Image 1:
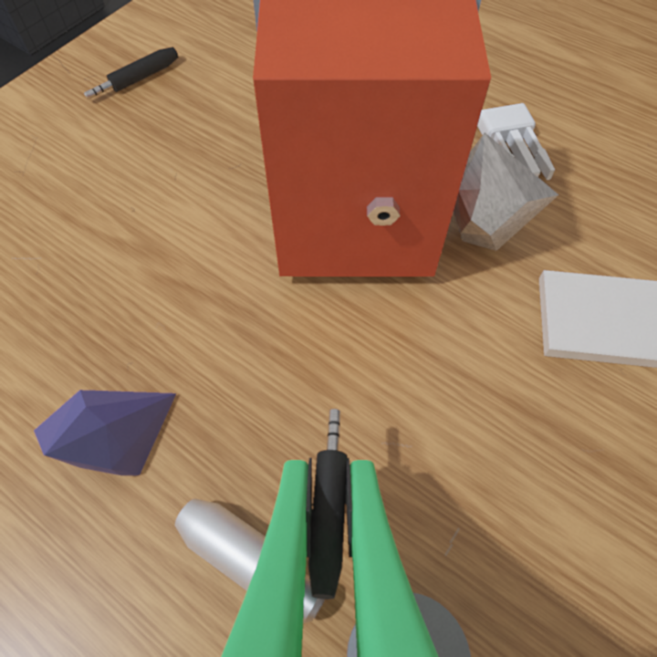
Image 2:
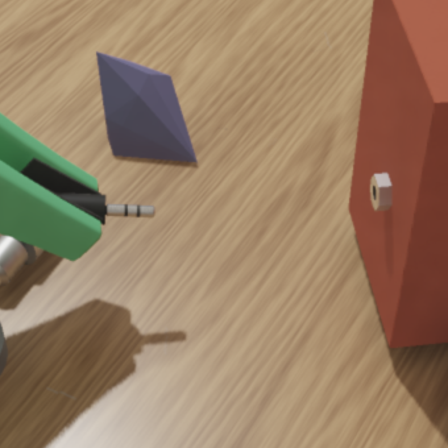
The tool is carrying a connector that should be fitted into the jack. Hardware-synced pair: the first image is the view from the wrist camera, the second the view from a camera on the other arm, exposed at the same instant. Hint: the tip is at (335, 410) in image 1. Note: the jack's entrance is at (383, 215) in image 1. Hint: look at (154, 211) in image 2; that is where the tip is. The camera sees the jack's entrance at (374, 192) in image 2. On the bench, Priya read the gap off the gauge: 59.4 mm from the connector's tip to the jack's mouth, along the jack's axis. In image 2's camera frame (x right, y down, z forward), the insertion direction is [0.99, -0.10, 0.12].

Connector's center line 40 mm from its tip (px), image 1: (325, 554)
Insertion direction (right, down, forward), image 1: [0.00, -0.88, 0.48]
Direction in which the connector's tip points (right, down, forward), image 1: [0.06, -0.82, 0.57]
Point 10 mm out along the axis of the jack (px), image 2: (338, 195)
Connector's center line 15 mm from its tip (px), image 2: (101, 209)
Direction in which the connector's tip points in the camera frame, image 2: [0.99, 0.02, 0.16]
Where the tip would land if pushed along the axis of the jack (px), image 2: (357, 194)
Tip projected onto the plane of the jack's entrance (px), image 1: (334, 244)
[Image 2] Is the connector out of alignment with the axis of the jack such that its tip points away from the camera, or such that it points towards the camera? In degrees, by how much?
Away, 2°
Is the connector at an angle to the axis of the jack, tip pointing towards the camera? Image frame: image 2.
No
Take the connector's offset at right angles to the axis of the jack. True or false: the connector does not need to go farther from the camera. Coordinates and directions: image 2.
True
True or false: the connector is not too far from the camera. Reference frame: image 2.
False
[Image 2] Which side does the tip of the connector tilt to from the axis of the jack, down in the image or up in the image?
Down
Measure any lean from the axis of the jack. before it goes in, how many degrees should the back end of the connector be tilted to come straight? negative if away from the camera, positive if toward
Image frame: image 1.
-7°
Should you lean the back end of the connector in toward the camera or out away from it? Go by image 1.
away
